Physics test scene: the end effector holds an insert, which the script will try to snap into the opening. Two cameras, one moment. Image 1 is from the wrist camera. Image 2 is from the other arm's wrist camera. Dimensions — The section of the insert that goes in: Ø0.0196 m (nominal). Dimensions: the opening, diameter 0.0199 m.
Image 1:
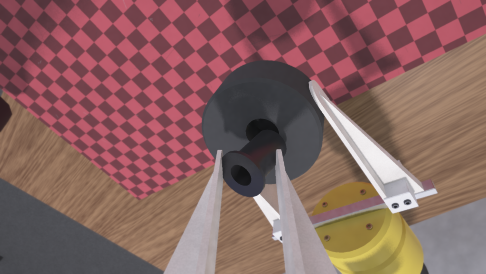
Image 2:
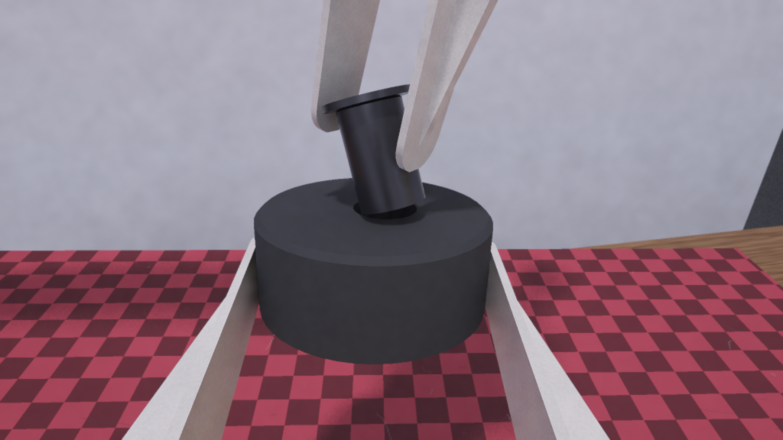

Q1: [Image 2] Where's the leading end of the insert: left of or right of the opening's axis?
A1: right
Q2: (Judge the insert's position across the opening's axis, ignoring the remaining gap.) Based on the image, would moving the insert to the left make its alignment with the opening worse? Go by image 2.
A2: No
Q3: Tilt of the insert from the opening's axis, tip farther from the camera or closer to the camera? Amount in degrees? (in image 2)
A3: closer, 10°
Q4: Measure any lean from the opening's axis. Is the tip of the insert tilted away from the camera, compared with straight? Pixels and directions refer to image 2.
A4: No
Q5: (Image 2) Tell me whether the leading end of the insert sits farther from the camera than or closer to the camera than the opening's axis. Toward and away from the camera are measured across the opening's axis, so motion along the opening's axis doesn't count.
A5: closer
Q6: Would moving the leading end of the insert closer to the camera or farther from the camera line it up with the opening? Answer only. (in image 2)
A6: farther
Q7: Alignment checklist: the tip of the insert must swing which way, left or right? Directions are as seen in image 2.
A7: left
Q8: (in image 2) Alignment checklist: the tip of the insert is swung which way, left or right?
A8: right
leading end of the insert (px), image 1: [271, 144]
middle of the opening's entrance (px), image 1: [262, 133]
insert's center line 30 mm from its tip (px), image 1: [243, 173]
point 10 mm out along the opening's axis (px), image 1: [258, 142]
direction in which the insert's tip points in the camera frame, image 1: [0.54, -0.46, 0.71]
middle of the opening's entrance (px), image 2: [385, 207]
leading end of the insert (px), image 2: [393, 204]
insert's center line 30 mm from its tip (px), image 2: [368, 103]
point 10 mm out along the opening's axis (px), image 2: [385, 176]
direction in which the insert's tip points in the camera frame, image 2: [0.24, 0.95, 0.18]
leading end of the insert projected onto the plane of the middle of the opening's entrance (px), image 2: [392, 216]
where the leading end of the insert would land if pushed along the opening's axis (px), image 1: [272, 141]
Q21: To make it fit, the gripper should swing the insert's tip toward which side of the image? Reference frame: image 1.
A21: Left
